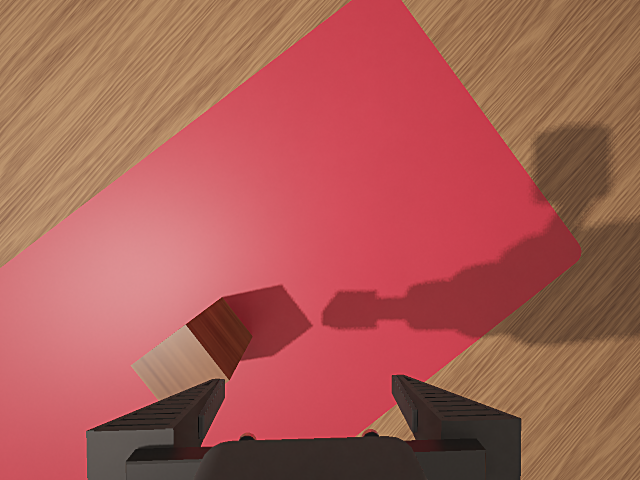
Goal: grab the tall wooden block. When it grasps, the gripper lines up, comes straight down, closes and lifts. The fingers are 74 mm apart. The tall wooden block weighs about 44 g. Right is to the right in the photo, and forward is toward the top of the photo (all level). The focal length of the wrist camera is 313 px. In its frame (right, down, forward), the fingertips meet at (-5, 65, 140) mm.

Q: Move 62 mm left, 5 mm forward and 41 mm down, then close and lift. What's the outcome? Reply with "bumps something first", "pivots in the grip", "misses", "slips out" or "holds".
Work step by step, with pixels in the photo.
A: Open fingertips: (132, 345) and (264, 342)
Their height above the table: 37 mm
Way in: clear.
The fingers overlap it by 27 mm from their tips.
Width at the pads: 44 mm
Once gripped, the pads press on it about 10° from head-on.
Weight: about 44 g
Center of mass: (202, 348), 6 mm horizontally from the middle of where it's gripped
The pads can hold that.
Answer: holds
